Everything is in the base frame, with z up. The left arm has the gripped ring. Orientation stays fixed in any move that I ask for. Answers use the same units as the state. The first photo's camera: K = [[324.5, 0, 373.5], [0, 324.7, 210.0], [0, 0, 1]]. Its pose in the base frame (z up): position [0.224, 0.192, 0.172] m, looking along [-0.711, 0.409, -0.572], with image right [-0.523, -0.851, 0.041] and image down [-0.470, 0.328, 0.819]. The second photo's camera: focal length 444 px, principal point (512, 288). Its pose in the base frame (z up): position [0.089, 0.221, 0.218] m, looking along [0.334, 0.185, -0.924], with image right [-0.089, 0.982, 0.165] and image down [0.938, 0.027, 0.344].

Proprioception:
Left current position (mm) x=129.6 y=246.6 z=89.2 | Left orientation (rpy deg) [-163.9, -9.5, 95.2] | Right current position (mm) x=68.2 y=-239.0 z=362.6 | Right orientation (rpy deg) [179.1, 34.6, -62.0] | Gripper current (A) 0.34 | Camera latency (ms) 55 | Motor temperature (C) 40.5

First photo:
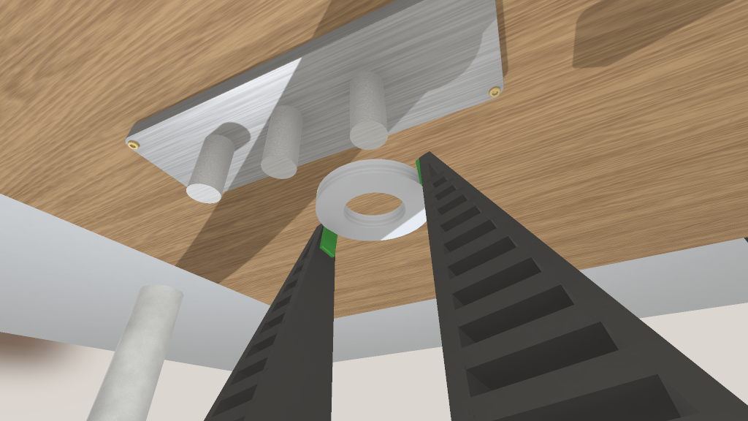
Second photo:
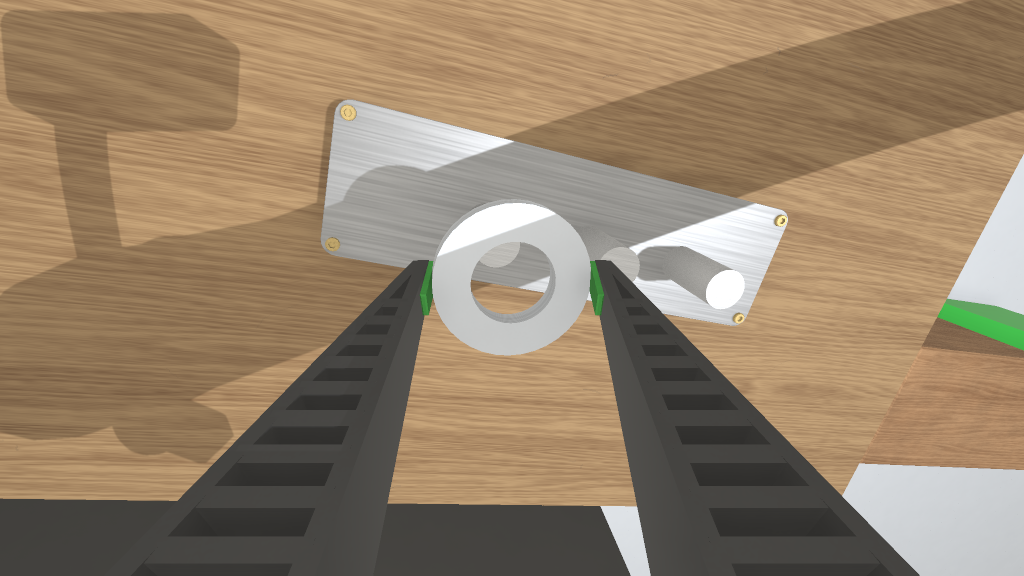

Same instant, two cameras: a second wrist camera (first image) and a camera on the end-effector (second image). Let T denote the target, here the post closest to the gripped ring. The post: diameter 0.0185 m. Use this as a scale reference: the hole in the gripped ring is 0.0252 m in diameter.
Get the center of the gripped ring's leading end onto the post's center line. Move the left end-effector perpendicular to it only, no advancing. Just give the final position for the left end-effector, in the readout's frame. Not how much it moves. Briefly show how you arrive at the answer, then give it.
Now at x=129.6 y=246.6 z=89.2
Move by x=0.0 y=1.0 z=0.0
x: 129.6 + 0.0 = 129.6
y: 246.6 + 1.0 = 247.6
z: 89.2 + 0.0 = 89.2
Final answer: x=129.6 y=247.6 z=89.2
